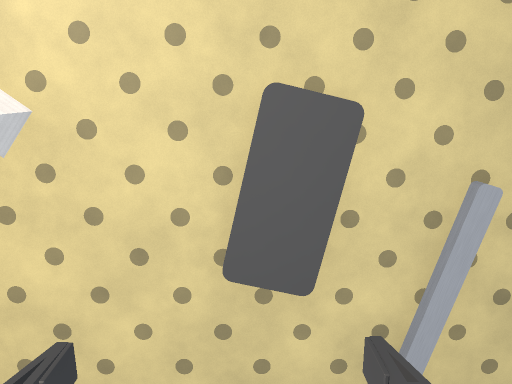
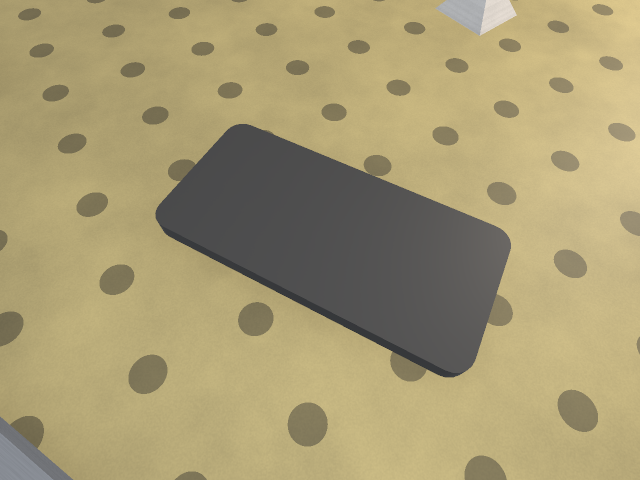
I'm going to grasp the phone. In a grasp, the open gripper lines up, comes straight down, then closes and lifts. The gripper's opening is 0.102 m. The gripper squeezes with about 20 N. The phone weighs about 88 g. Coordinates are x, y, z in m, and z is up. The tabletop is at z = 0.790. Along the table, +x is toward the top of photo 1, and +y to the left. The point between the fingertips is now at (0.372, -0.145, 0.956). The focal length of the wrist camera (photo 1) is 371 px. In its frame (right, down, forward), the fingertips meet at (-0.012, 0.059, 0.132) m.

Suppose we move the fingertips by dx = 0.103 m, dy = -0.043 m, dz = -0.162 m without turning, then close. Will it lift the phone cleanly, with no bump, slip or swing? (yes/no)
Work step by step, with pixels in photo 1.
Open fingertips: (221, 85) and (362, 85)
Their height above the table: 0.004 m
Way in: clear.
The fingers overlap it by 0.005 m from their tips.
They meet a corner or a slope.
That's too steep for friction to hold.
Answer: no

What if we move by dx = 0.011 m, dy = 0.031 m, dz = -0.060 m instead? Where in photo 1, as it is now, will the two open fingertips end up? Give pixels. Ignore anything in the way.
(64, 262) and (267, 260)

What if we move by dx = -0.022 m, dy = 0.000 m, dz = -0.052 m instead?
(126, 329) and (329, 325)

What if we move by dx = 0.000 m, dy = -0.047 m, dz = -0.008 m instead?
(212, 343) and (479, 338)
